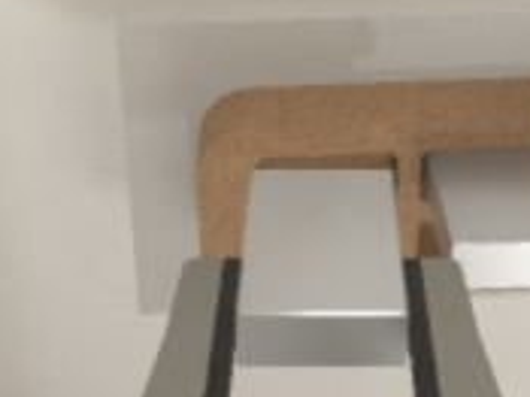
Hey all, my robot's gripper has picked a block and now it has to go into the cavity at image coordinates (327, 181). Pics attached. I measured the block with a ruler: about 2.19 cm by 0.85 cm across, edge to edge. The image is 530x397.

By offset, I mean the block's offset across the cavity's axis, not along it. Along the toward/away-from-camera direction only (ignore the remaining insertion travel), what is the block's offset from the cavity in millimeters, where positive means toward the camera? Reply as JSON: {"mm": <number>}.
{"mm": 8}
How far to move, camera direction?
8 mm away from the camera.
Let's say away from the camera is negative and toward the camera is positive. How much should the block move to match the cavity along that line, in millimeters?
-8 mm
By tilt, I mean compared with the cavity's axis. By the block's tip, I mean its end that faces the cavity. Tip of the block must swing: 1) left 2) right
1
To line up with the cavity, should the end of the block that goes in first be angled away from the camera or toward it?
toward
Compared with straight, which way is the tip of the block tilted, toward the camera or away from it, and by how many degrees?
Away from the camera, 1.8°
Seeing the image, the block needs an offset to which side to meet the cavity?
The right
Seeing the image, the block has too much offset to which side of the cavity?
The left
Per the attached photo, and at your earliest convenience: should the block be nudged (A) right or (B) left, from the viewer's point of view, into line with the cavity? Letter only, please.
A
